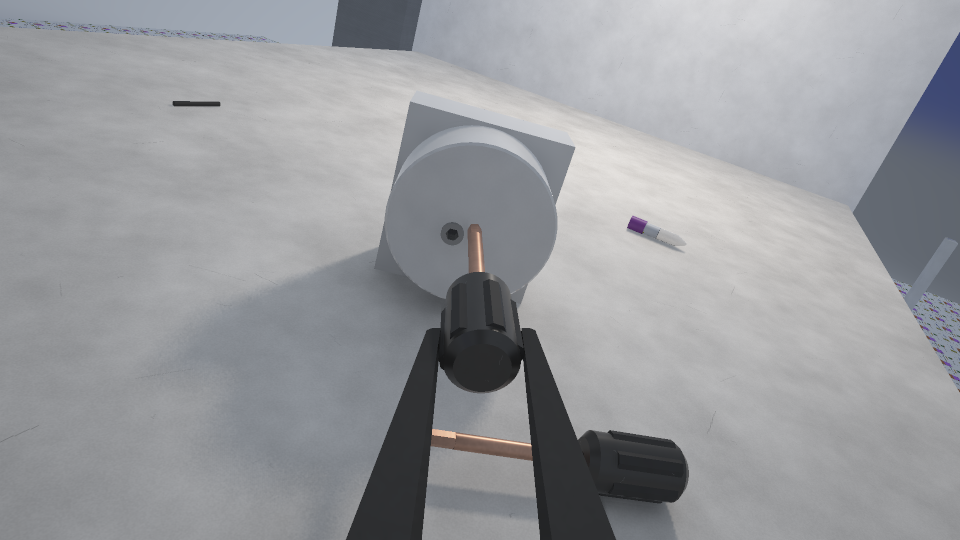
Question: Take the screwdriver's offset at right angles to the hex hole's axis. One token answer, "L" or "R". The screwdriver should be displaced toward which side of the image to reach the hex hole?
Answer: L
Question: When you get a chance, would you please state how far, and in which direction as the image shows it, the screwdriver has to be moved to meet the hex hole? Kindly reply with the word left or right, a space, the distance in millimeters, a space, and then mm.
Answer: left 10.4 mm
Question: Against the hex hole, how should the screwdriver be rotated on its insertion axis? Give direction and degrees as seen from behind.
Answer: Clockwise 15.3°
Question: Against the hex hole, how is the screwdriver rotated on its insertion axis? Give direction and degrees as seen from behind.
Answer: Anticlockwise 15.3°
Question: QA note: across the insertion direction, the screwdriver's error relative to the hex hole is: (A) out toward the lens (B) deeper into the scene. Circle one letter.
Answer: A
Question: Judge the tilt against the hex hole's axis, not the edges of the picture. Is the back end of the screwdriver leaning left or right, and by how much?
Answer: Right, 1.9°
